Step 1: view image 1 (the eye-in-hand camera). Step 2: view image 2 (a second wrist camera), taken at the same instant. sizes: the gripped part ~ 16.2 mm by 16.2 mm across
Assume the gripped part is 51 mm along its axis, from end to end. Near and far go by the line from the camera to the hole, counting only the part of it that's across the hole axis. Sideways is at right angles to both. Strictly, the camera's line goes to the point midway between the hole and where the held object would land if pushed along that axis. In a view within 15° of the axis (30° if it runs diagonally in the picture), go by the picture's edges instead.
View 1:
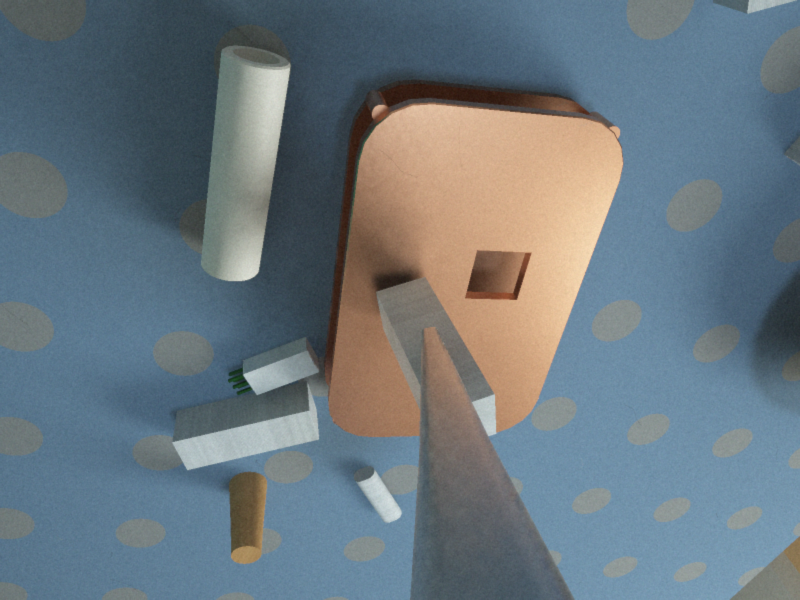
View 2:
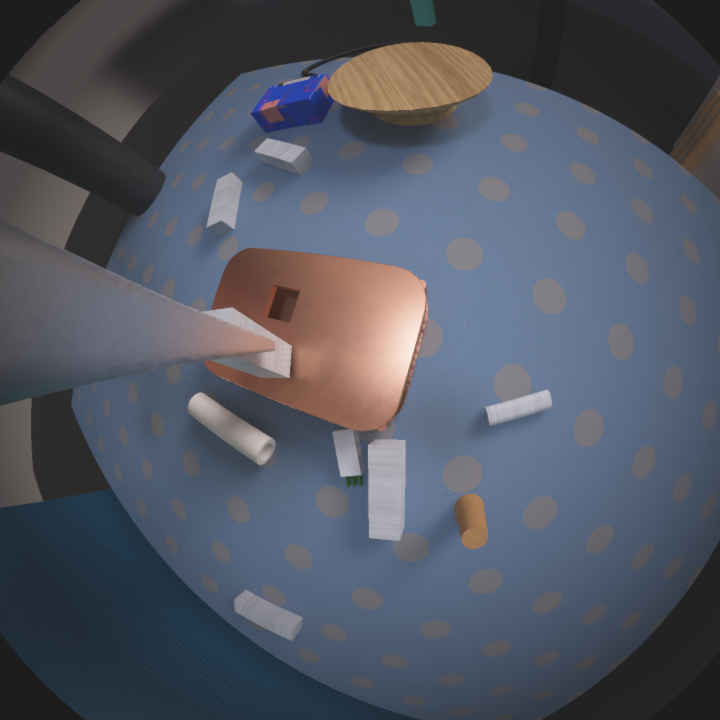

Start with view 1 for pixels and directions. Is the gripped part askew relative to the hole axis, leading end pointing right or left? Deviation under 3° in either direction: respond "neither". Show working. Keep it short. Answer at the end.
Leading end at (403, 303)
10 mm back along its center line: (414, 323)
If it were straight, that would be at (409, 322)
The difference has a component of 3.5 px right
At about 3.26 px/mm, that's 3.5 / 3.26 = 1.1 mm
Its tail end leans asin(1.1 / 10) = 6° that way, so its leading end points left
Answer: left

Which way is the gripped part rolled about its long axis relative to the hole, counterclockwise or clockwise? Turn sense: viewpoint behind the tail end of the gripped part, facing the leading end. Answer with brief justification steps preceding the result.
Across its leading end, its midline runs from (379, 311) to (427, 296)
Matched to the hole, that would run from (379, 305) to (427, 302)
So it's rolled about 17° counterclockwise
Answer: counterclockwise

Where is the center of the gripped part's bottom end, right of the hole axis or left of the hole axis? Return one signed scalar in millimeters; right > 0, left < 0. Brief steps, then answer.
Leading end at (403, 303), hole at (497, 275)
Gap along the axis ≈ 3.0 mm
Pushed straight in, it lands at (402, 298)
Its miss has a component of 96.6 px left
Scale that way ≈ 3.11 px/mm
Offset = 96.6 / 3.11 = 31.1 mm
Answer: -31.1

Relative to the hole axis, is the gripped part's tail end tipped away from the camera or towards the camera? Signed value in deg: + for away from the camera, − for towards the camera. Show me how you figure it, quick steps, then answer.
Leading end at (403, 303)
10 mm back along its center line: (414, 323)
If it were straight, that would be at (409, 322)
The difference has a component of 2.6 px away from the camera
At about 2.55 px/mm, that's 2.6 / 2.55 = 1.0 mm
Its tail end leans asin(1.0 / 10) = 6° that way, so its leading end points towards the camera
Answer: 6
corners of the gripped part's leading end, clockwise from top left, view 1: (375, 291), (425, 276), (430, 314), (383, 329)
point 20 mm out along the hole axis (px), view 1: (518, 312)
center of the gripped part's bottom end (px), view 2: (276, 362)
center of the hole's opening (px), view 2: (281, 303)
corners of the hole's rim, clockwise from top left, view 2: (273, 284), (300, 289), (290, 323), (263, 316)
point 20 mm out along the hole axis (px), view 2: (260, 292)
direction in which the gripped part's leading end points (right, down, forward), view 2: [0.18, 0.22, 0.96]
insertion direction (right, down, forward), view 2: [0.25, 0.10, 0.96]
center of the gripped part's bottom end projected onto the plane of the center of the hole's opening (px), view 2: (279, 362)

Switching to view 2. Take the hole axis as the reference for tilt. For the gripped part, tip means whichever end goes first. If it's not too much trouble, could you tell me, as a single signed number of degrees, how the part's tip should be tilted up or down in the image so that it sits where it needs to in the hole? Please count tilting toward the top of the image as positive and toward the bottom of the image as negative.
+8°
